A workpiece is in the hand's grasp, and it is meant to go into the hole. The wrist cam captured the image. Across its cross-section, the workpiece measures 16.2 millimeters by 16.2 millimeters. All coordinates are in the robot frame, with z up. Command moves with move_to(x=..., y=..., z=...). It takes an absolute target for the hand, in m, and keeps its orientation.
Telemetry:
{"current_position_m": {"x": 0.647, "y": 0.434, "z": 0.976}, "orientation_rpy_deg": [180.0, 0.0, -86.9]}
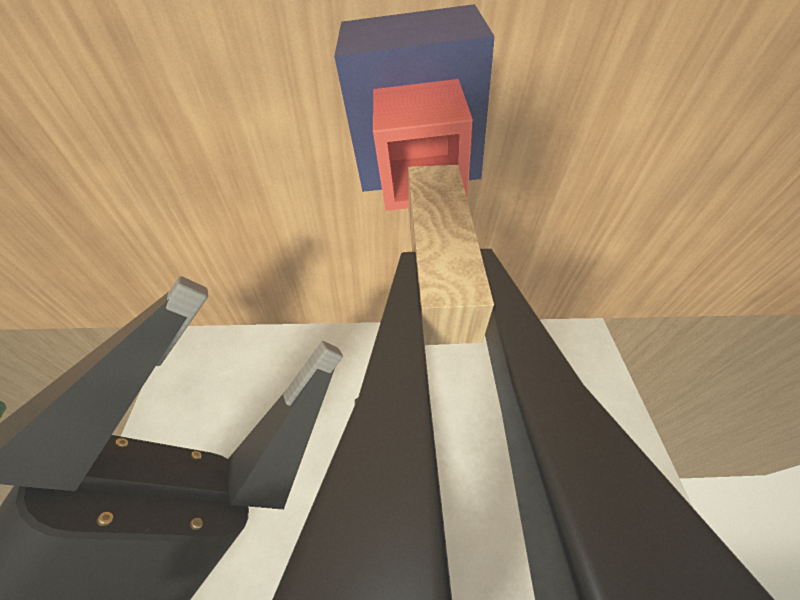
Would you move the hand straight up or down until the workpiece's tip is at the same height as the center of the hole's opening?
move_to(x=0.647, y=0.434, z=0.973)
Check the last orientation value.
[180.0, 0.0, -86.9]
